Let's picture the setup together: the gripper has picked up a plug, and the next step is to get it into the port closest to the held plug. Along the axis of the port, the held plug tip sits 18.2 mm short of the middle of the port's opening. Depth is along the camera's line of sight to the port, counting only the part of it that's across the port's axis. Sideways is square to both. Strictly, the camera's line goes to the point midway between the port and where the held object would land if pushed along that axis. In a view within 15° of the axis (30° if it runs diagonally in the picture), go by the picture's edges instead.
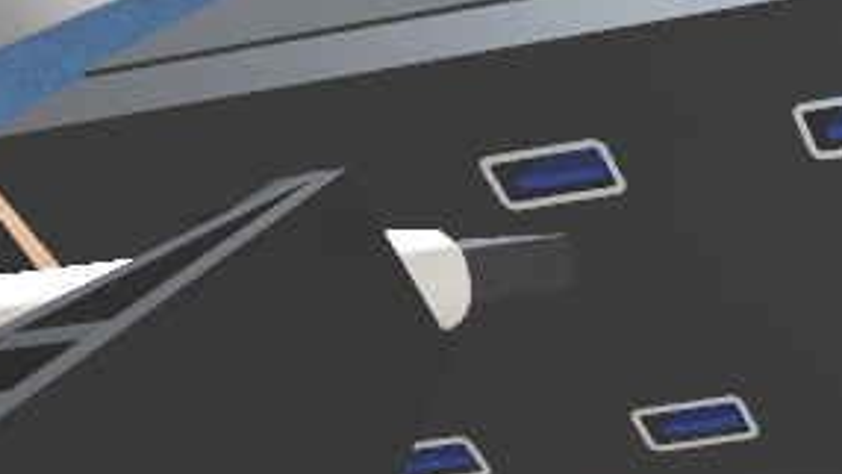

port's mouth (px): [553, 175]
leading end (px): [523, 260]
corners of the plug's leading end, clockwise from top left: [471, 238], [569, 233], [576, 281], [478, 285]
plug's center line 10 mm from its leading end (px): [421, 276]
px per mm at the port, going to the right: 10.5
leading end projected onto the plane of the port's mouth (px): [611, 166]
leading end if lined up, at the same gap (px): [458, 269]
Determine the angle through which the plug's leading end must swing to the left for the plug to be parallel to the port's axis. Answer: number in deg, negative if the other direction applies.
30
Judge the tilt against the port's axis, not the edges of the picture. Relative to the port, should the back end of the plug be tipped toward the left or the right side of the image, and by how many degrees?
Toward the right side, 30 degrees
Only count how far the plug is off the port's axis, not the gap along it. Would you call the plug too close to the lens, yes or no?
Yes
